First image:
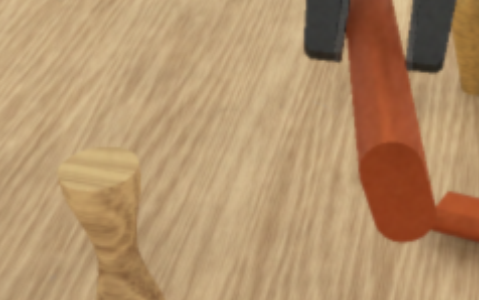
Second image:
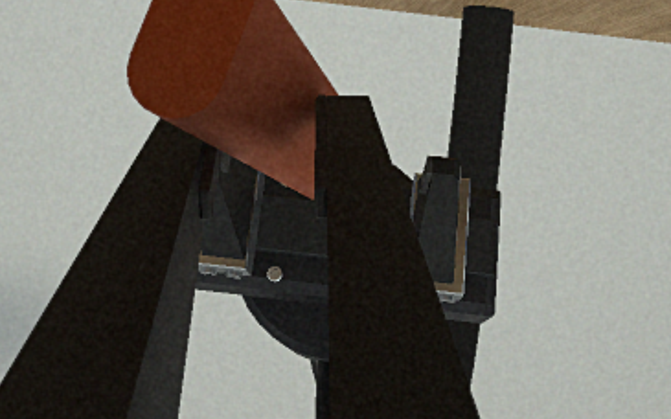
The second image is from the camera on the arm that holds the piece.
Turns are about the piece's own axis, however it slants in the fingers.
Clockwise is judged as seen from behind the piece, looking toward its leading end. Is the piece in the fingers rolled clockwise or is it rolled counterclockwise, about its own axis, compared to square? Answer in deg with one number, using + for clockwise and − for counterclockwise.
21
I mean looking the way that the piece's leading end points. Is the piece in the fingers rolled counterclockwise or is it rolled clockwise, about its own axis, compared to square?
Clockwise
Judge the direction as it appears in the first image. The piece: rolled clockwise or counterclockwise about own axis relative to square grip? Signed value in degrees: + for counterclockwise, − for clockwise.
21
